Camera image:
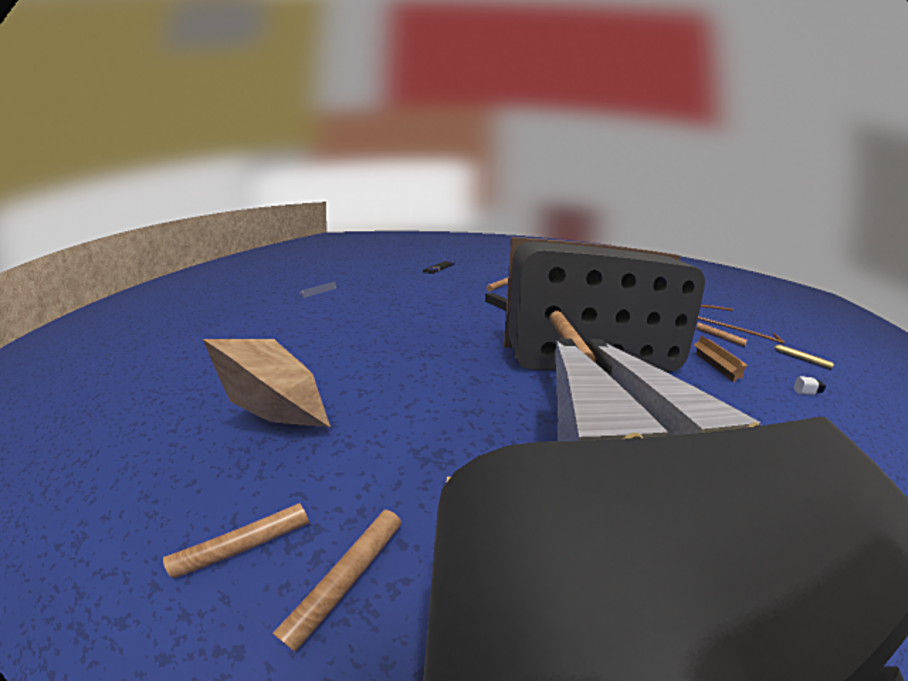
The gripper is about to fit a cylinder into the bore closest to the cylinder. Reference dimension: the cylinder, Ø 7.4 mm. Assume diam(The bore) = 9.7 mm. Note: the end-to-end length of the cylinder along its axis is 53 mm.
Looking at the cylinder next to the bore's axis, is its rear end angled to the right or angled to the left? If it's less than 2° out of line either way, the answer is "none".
none

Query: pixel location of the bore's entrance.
[553, 313]

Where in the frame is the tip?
[556, 317]

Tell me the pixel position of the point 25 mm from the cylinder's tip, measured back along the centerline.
[568, 335]

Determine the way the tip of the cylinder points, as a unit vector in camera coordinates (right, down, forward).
[0.01, -0.40, 0.92]

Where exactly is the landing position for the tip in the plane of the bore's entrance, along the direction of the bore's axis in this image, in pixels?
[553, 313]

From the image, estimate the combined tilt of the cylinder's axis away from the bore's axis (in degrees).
0°

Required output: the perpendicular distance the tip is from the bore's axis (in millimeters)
0.2 mm
